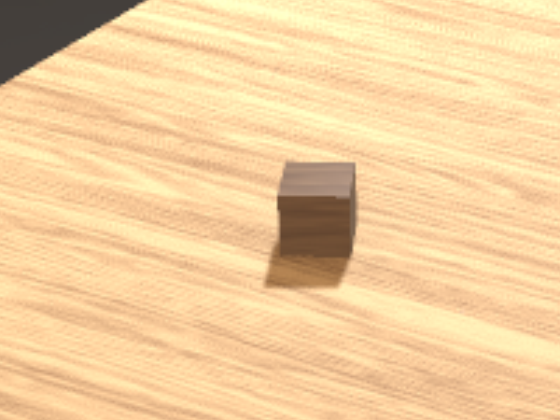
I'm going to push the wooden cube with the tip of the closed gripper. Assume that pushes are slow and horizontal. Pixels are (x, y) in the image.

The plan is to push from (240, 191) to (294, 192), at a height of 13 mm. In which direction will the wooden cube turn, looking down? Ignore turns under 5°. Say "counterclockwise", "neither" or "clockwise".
clockwise
